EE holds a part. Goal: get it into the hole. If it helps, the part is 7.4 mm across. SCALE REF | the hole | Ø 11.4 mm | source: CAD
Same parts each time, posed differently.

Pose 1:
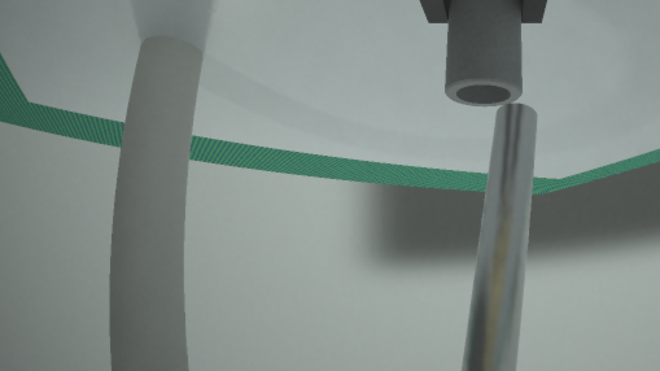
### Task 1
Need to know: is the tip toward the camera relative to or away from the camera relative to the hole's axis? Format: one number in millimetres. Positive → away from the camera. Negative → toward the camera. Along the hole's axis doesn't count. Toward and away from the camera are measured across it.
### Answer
-13.2

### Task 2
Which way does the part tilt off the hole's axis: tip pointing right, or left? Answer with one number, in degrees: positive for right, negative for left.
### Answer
6

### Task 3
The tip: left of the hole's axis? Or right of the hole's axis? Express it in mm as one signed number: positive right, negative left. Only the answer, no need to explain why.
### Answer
6.4

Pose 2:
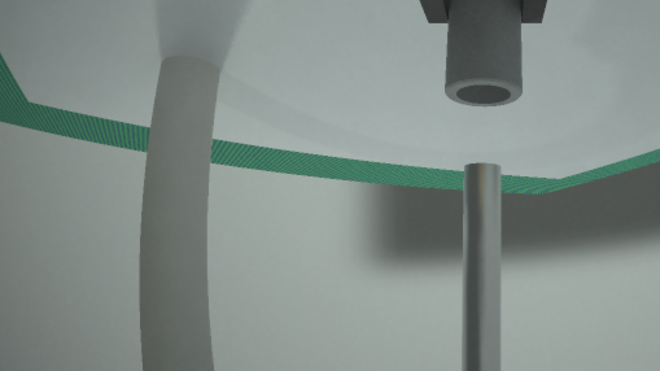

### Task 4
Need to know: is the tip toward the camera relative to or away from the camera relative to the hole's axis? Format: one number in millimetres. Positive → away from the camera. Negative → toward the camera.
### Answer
0.0

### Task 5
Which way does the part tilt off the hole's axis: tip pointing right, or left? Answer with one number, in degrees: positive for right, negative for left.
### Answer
0

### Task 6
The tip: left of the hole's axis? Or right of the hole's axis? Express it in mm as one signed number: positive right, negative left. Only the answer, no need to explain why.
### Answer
0.0

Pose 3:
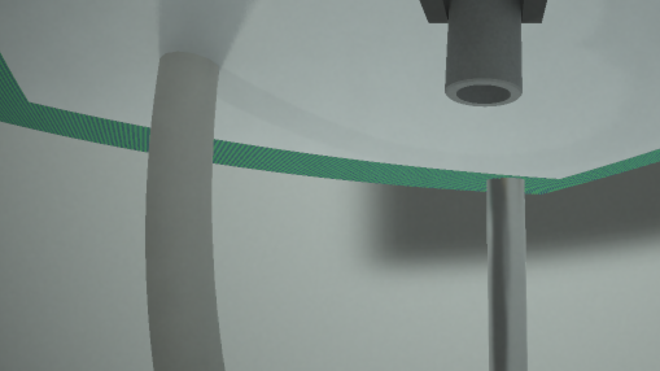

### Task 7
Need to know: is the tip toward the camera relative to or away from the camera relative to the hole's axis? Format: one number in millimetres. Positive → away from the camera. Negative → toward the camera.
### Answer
-0.9

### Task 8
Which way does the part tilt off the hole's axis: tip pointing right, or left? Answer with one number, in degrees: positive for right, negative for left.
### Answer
-1

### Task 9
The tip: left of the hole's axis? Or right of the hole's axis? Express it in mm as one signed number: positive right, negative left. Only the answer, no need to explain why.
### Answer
4.5

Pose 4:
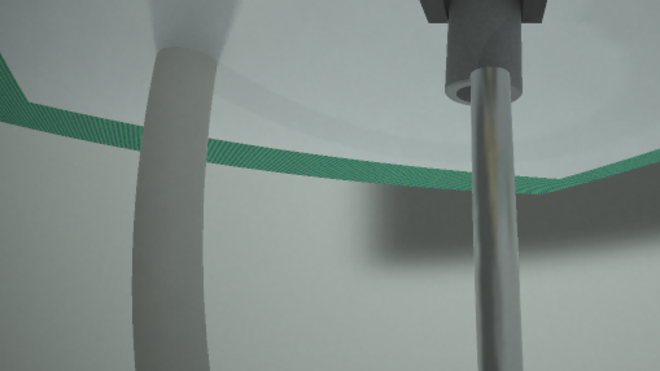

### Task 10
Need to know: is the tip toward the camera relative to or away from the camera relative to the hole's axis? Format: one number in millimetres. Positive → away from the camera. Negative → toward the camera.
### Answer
-11.4

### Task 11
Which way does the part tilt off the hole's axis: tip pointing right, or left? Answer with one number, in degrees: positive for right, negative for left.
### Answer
-2

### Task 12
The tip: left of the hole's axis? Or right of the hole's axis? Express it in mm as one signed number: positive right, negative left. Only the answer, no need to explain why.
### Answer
1.2

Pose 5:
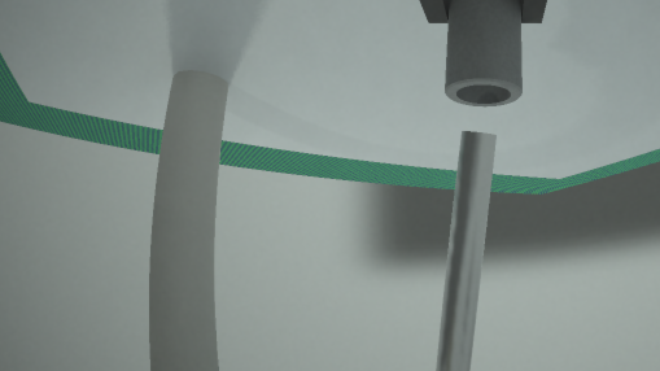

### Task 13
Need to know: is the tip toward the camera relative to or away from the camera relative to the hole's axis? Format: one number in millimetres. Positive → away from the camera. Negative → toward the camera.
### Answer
2.7

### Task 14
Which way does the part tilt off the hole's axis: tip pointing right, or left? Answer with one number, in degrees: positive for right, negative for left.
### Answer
6

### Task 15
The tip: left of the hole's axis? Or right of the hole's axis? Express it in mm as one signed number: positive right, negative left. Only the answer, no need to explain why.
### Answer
-0.8

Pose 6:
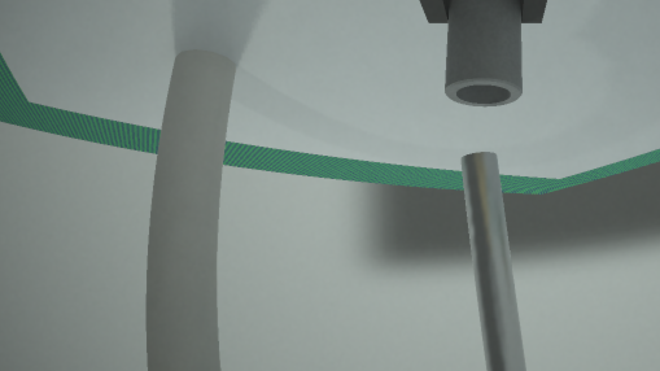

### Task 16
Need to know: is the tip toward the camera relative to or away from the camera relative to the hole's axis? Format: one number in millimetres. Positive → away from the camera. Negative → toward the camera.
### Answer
0.8

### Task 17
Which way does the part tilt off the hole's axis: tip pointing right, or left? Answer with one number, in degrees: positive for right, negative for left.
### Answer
-7

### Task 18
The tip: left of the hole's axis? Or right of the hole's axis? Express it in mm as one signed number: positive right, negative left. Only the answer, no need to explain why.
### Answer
-0.8

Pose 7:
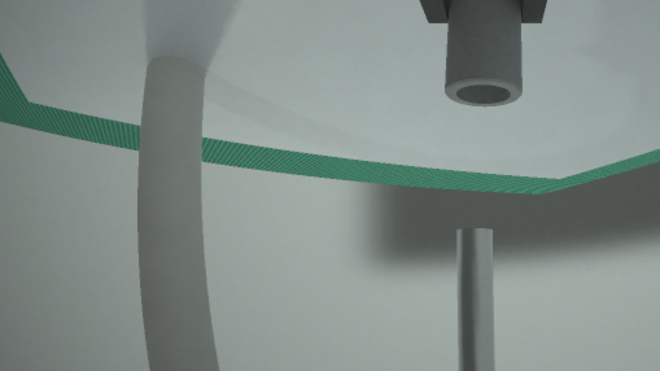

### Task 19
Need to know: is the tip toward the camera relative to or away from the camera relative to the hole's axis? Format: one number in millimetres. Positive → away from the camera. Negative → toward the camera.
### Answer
7.2

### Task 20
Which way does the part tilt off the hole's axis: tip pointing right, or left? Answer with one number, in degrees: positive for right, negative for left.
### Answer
-1

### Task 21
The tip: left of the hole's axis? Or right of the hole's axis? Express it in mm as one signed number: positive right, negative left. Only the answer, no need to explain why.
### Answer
-1.5

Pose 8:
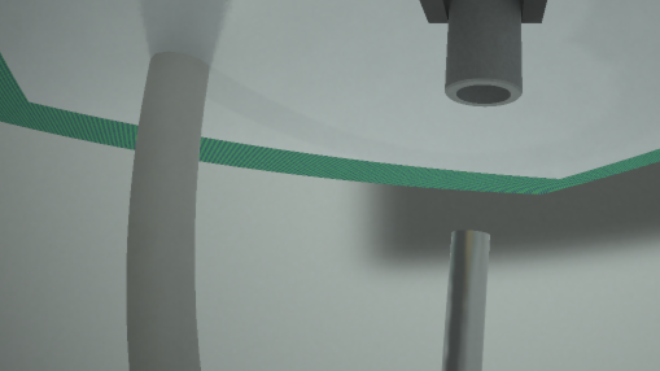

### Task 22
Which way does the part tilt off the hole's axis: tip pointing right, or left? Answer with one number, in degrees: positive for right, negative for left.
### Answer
3

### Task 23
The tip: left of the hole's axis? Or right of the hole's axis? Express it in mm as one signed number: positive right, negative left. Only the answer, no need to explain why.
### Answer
-2.1
